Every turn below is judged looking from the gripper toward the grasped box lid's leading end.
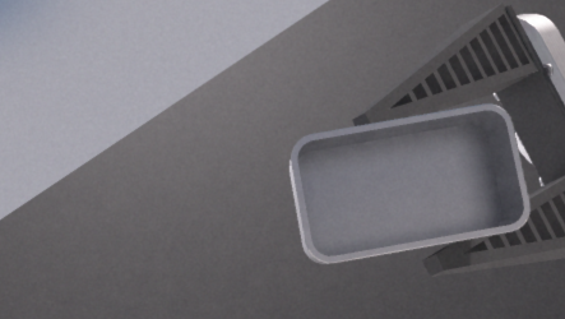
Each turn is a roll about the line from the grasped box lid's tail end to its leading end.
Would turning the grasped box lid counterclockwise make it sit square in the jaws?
no
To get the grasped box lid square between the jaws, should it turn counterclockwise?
no
